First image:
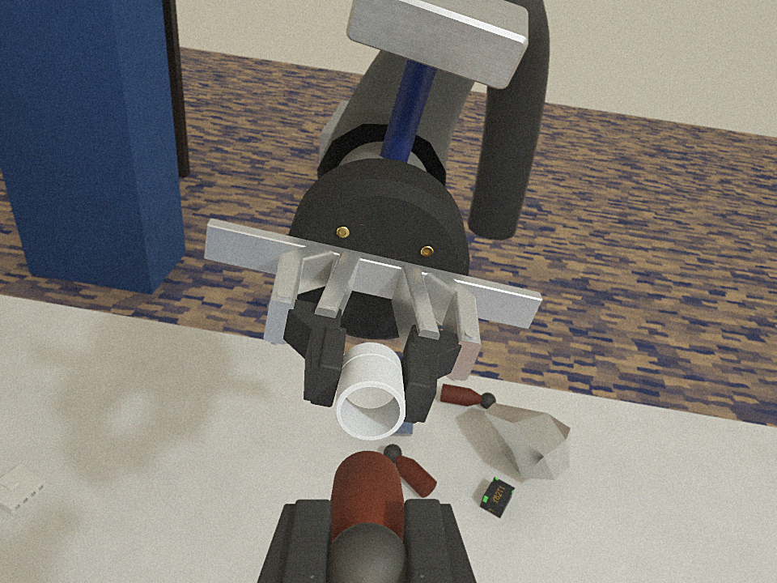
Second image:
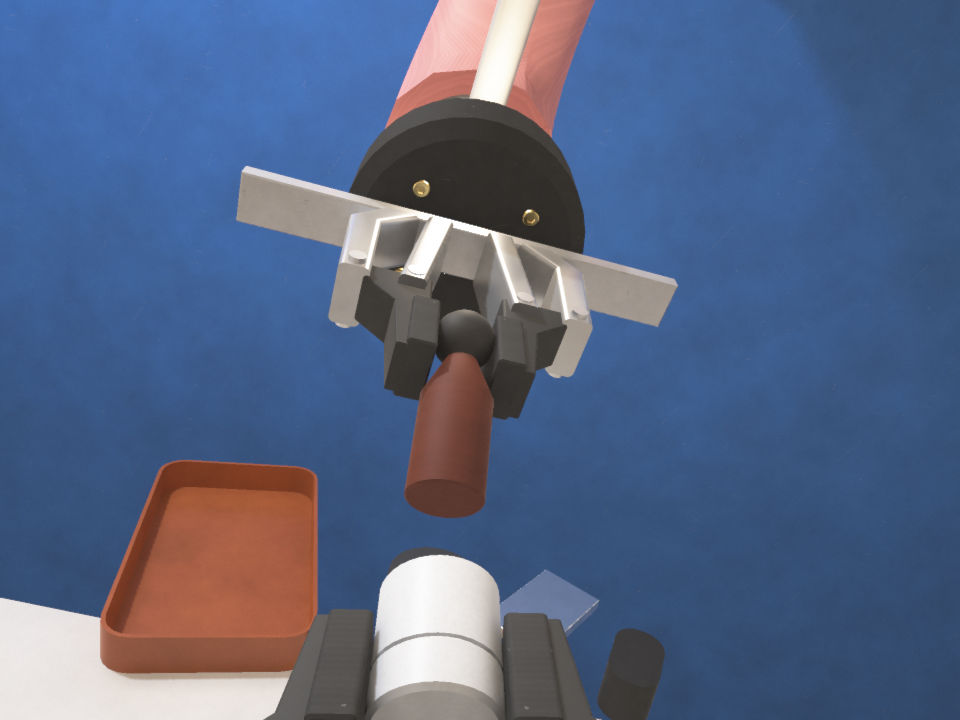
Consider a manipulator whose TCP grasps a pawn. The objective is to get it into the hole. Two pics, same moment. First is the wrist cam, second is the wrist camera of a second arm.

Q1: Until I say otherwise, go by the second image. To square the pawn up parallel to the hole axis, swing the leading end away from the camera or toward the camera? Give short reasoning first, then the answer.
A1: Leading end at (444, 501)
30 mm back along its center line: (458, 381)
If it were straight, that would be at (447, 414)
The difference has a component of 38.3 px toward the camera
At about 3.54 px/mm, that's 38.3 / 3.54 = 10.8 mm
Its rear end leans asin(10.8 / 30) = 21° that way, so its leading end points away from the camera
Final answer: Toward

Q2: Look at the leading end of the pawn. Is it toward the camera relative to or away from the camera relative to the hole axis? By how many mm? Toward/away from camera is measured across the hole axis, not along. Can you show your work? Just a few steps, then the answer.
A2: The second image: leading end at (444, 501), hole at (439, 595)
The first image: leading end at (367, 483), hole at (370, 412)
Let g be the gap along the axis, d the offset away from the second image's camera, and s the offset to the right in the second image
s ≈ 0.2 mm
In the second image it looks 18.4 mm out along the axis: 0.76 g - 0.65 d = 18.4
In the first image it looks 17.2 mm out along the axis: 0.57 g + 0.8 d - 0.19 s = 17.2
Solving: g = 26.5 mm, d = 2.7 mm
Final answer: Away, 2.7 mm

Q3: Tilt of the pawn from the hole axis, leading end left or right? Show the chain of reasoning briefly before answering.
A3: Leading end at (444, 501)
30 mm back along its center line: (458, 381)
If it were straight, that would be at (447, 414)
The difference has a component of 10.4 px right
At about 4.29 px/mm, that's 10.4 / 4.29 = 2.4 mm
Its rear end leans asin(2.4 / 30) = 5° that way, so its leading end points left
Final answer: Left
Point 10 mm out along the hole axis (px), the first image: (370, 433)
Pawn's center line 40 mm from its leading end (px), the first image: (367, 562)
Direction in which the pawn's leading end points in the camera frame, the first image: [-0.04, -0.03, 1.00]
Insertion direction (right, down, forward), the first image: [-0.03, -0.39, 0.92]
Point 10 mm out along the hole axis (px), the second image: (441, 552)
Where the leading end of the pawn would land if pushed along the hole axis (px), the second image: (440, 606)
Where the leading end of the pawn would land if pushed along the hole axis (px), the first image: (367, 419)

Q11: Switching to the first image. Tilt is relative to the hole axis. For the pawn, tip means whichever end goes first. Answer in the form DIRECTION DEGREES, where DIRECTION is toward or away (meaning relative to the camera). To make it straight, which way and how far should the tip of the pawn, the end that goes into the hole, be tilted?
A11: toward 22

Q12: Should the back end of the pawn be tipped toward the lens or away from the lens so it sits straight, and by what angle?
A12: Away from the lens, 22°
